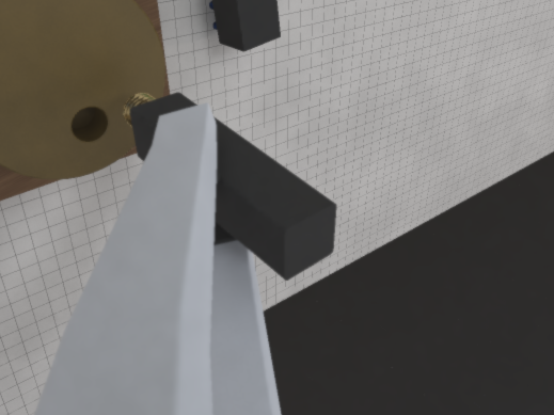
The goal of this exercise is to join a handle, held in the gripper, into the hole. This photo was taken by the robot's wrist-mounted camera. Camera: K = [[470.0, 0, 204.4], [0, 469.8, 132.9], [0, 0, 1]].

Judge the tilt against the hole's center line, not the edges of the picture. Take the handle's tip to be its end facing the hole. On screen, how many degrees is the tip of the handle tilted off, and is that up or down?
2.4°, up
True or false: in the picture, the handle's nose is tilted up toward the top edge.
True
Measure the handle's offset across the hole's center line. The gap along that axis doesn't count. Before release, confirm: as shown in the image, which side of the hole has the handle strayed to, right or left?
Right
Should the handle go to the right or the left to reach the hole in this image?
The left
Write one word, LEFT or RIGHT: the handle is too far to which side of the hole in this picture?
RIGHT
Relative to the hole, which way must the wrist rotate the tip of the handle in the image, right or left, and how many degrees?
Right, 1.6 degrees
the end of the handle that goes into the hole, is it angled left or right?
left
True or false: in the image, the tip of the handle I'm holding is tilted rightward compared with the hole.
False
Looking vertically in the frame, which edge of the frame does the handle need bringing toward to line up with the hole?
The bottom edge
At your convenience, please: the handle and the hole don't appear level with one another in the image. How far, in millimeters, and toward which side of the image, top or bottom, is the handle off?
Toward the top, 11 mm
